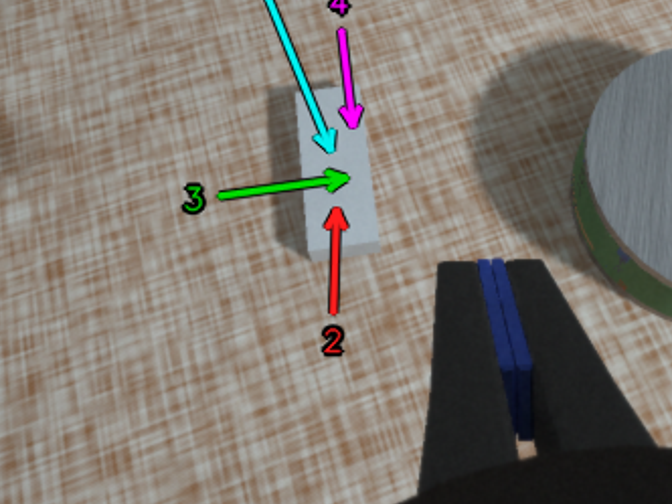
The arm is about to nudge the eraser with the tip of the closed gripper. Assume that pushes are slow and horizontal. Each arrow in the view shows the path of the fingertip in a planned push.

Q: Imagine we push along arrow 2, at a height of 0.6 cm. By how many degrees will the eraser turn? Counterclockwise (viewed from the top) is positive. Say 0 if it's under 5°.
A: 0
